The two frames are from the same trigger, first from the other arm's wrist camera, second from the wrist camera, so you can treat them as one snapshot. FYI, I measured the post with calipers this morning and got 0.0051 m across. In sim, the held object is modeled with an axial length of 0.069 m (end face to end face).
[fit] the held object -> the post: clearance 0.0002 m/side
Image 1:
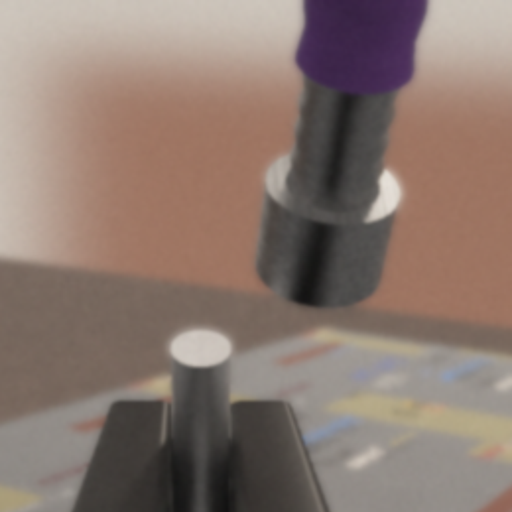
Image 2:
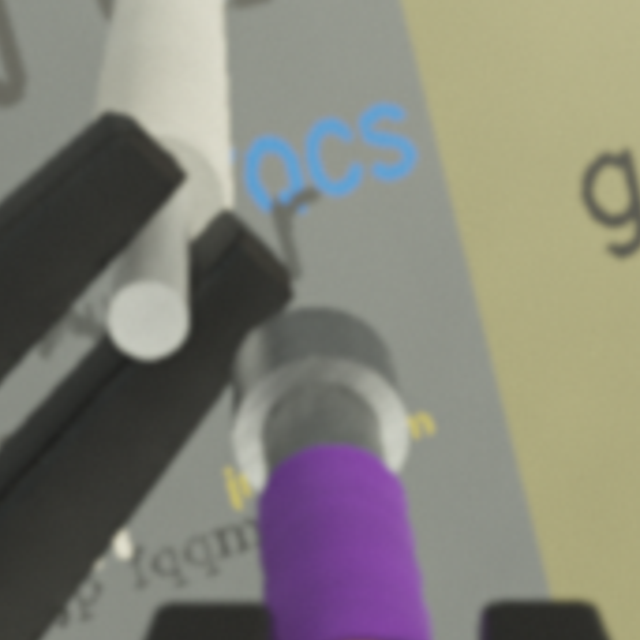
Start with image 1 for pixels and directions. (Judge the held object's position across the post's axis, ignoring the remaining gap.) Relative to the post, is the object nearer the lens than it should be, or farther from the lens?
Farther

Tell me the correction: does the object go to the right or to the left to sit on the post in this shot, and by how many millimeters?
To the left, 9.5 millimeters

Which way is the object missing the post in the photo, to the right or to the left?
It's missing it to the right.

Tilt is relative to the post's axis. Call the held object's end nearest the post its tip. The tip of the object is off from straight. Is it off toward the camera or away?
away

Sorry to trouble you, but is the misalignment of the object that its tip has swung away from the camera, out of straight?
Yes

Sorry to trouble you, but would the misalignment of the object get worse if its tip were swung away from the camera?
Yes

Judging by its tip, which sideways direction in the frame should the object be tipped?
Right

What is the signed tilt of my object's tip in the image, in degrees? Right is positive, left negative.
-5°

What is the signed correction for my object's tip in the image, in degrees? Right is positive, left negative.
5°
